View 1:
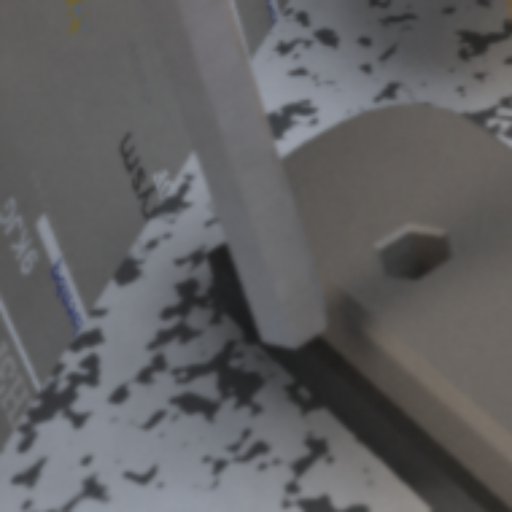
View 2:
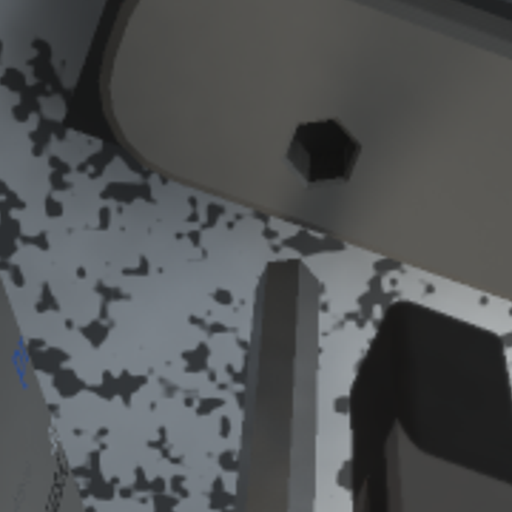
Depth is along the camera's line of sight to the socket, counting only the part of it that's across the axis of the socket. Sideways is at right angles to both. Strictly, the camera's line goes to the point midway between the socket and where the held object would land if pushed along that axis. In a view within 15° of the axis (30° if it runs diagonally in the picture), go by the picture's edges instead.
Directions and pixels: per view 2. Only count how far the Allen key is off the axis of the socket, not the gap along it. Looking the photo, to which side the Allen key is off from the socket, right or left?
Left
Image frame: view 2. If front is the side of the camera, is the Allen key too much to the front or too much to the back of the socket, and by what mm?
Too much to the back, 15.3 mm.
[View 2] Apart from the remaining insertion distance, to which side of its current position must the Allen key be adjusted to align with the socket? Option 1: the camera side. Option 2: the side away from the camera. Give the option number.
1
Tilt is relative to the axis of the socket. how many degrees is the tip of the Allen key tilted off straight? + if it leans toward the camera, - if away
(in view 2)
+2°
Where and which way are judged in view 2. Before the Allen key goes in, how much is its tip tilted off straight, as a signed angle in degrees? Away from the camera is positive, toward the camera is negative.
-2°
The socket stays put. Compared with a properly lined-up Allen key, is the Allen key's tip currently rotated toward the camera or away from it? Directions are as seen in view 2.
The tip is rotated 2° toward the camera.
